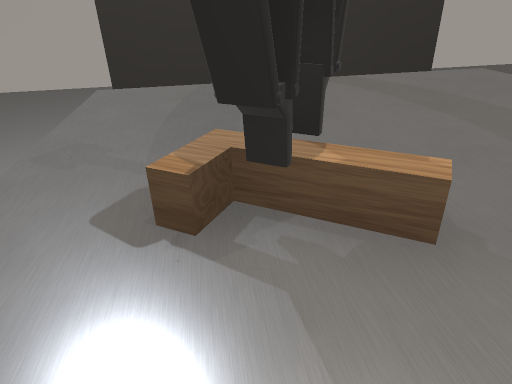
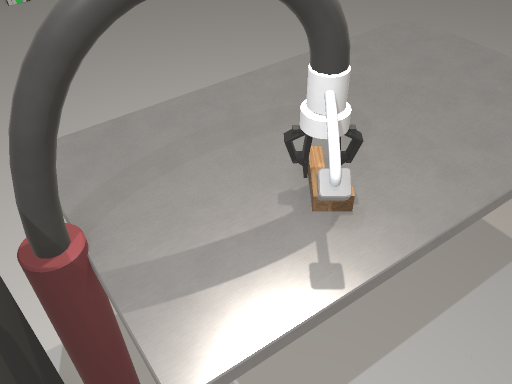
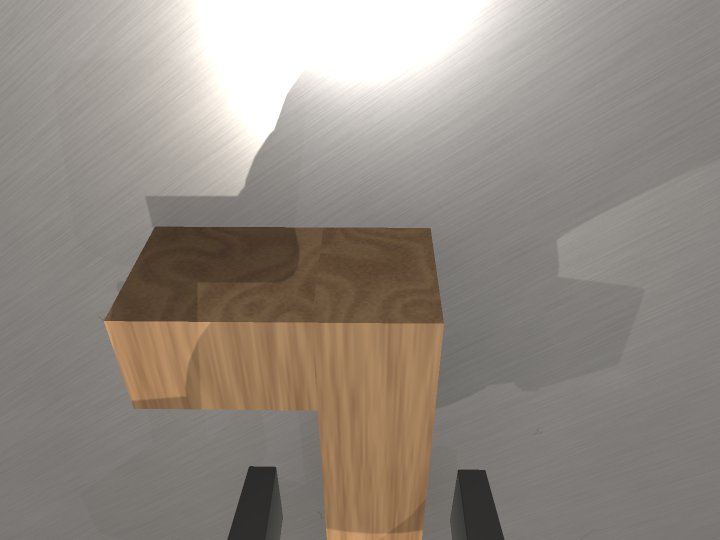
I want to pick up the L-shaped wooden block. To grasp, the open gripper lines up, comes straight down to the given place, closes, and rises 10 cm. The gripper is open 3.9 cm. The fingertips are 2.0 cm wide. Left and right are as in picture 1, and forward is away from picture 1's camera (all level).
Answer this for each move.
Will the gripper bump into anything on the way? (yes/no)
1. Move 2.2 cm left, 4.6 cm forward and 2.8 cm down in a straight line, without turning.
yes
